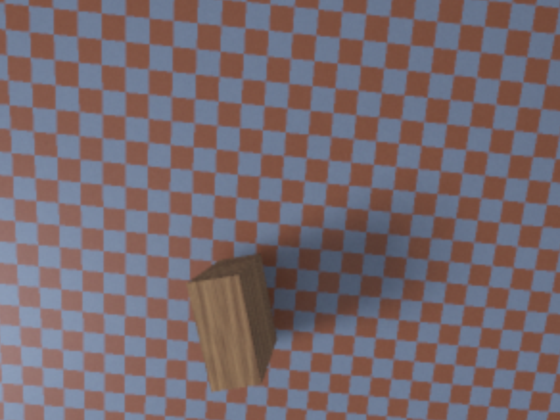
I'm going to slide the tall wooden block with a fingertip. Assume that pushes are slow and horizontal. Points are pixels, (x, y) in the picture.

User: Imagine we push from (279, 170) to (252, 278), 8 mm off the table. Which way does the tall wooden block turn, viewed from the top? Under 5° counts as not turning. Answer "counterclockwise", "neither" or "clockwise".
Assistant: neither
